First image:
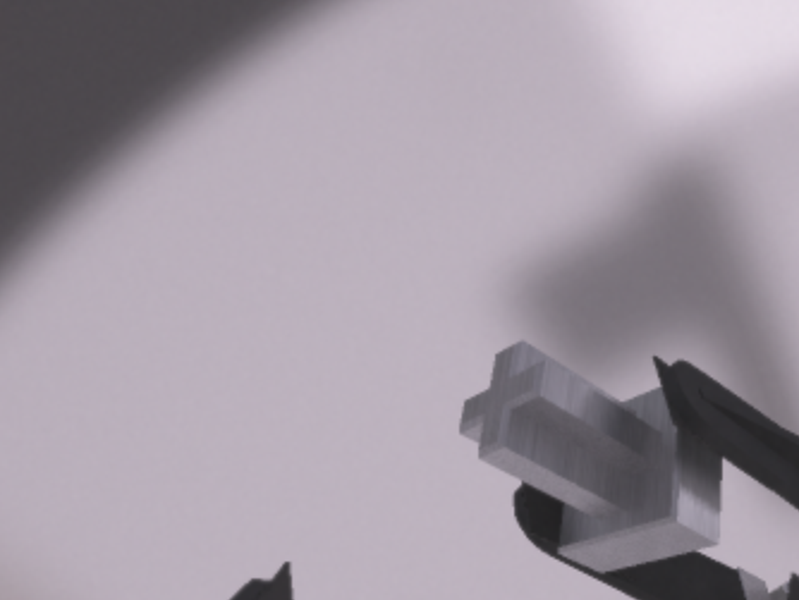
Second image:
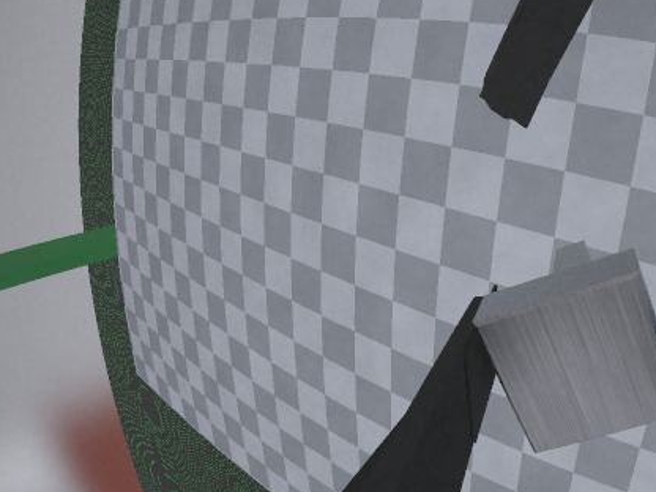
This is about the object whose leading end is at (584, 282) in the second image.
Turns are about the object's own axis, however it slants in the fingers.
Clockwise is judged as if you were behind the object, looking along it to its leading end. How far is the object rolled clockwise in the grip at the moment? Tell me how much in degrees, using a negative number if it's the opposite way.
-20
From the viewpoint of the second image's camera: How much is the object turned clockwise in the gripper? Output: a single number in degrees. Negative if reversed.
-20
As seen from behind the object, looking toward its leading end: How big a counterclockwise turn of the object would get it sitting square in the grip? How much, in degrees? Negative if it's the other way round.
-20
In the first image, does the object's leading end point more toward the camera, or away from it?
Toward
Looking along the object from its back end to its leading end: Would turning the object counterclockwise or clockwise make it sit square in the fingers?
Clockwise
